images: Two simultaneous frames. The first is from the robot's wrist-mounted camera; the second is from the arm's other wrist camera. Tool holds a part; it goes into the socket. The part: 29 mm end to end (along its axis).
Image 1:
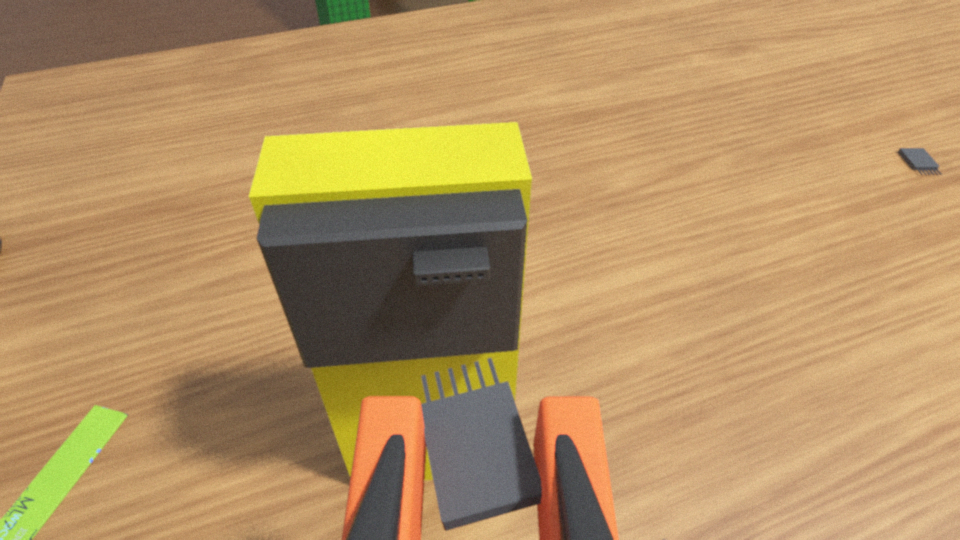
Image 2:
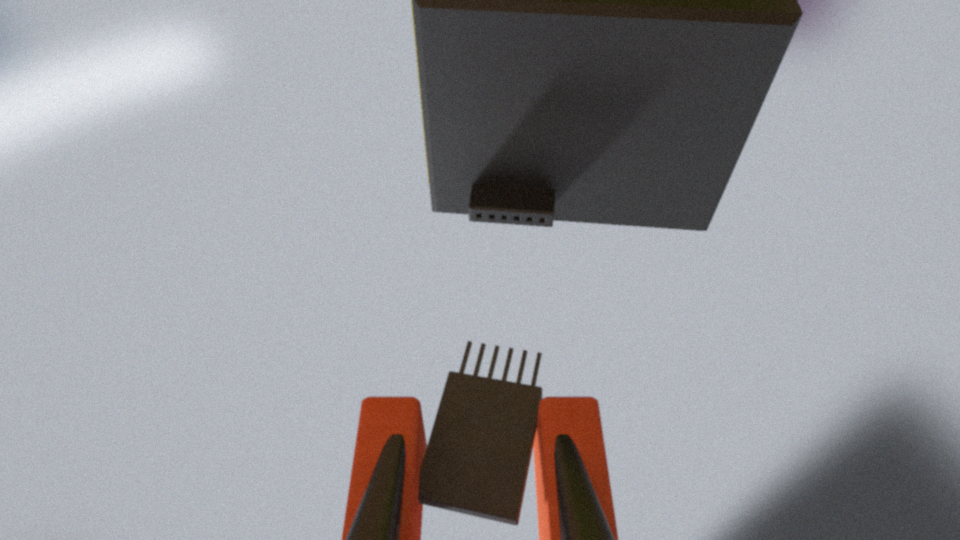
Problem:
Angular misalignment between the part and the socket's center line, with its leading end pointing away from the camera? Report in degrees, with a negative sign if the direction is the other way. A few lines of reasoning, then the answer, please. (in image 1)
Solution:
Leading end at (456, 367)
20 mm back along its center line: (481, 462)
If it were straight, that would be at (465, 469)
The difference has a component of 3.5 px nearer to the camera
At about 2.79 px/mm, that's 3.5 / 2.79 = 1.3 mm
Its rear end leans asin(1.3 / 20) = 4° that way, so its leading end points further from the camera
Answer: 4
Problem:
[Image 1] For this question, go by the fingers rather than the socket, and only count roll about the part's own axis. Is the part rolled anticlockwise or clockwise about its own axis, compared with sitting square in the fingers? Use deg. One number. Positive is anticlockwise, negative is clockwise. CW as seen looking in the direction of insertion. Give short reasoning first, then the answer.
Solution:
Across its leading end, its midline runs from (421, 377) to (491, 358)
Square in the fingers, that would run from (421, 374) to (491, 361)
So it's rolled about 6° anticlockwise
Answer: 6
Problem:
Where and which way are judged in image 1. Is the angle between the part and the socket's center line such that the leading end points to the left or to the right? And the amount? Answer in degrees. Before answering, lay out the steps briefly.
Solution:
Leading end at (456, 367)
20 mm back along its center line: (481, 462)
If it were straight, that would be at (465, 469)
The difference has a component of 16.9 px to the right
At about 6.14 px/mm, that's 16.9 / 6.14 = 2.8 mm
Its rear end leans asin(2.8 / 20) = 8° that way, so its leading end points to the left
Answer: 8 degrees left
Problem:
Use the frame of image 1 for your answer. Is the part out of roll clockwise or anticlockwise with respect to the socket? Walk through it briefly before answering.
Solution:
Across its leading end, its midline runs from (421, 377) to (491, 358)
Matched to the socket, that would run from (421, 374) to (491, 361)
So it's rolled about 5° anticlockwise
Answer: Anticlockwise
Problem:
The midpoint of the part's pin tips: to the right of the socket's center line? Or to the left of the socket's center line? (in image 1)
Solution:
Left
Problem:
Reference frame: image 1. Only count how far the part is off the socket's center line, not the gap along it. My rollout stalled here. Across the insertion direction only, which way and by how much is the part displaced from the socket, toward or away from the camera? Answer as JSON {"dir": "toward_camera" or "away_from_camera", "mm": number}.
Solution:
{"dir": "toward_camera", "mm": 4.5}
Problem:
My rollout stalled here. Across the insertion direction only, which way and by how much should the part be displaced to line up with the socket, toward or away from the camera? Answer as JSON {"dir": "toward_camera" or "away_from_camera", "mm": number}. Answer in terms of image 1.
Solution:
{"dir": "away_from_camera", "mm": 4.5}
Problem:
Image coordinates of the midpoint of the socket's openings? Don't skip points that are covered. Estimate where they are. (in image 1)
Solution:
(452, 277)
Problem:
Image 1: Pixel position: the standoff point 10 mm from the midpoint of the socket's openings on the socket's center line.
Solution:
(455, 311)
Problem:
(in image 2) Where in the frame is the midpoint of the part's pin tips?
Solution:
(504, 347)
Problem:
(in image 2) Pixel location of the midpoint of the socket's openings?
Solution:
(510, 218)
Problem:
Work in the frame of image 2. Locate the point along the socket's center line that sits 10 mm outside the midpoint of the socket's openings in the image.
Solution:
(507, 256)
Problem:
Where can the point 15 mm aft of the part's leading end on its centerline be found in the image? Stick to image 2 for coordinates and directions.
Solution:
(485, 427)
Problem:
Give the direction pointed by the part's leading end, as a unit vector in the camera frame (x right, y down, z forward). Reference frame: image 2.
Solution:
[0.23, -0.80, 0.55]
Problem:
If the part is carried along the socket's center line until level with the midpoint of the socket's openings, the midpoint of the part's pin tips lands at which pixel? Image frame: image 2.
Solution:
(514, 233)
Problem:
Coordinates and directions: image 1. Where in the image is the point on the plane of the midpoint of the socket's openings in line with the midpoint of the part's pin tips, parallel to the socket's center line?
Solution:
(447, 263)
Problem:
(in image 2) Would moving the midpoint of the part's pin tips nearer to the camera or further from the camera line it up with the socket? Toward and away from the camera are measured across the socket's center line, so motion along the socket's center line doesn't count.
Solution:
Nearer
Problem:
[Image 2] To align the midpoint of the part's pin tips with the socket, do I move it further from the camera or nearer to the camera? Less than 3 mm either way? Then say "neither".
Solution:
Nearer
